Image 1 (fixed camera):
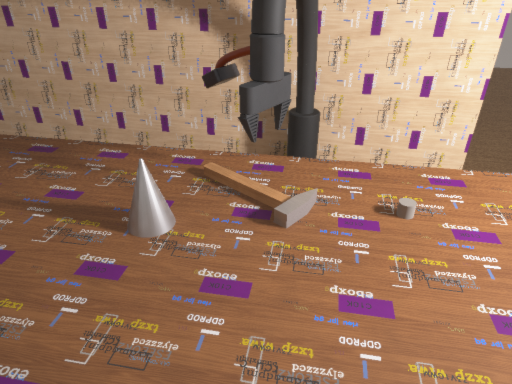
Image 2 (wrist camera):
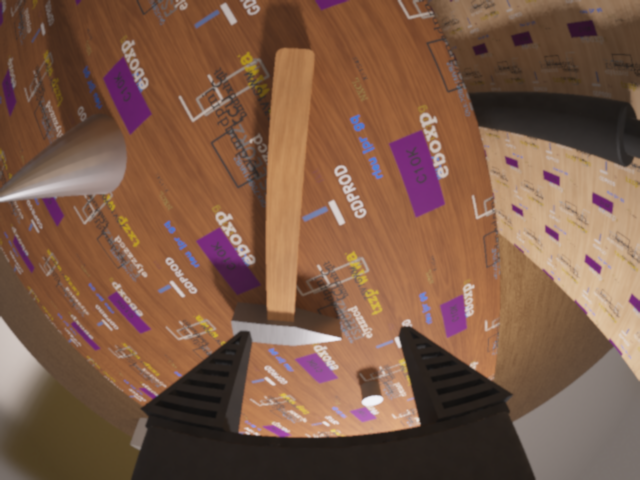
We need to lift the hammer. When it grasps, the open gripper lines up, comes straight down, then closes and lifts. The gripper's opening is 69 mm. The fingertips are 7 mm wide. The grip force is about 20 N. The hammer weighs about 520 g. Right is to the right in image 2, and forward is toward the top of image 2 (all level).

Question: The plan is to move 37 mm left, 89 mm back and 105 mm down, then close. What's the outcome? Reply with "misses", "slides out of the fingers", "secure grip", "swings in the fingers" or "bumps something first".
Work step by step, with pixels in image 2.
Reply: Open fingertips: (248, 315) and (317, 315)
Their height above the table: 4 mm
Way in: a finger hits the hammer at (243, 328).
Answer: bumps something first

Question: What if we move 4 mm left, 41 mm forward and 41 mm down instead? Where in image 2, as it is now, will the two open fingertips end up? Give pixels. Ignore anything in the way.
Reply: (248, 218) and (382, 215)

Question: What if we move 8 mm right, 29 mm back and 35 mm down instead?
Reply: (281, 325) and (389, 321)
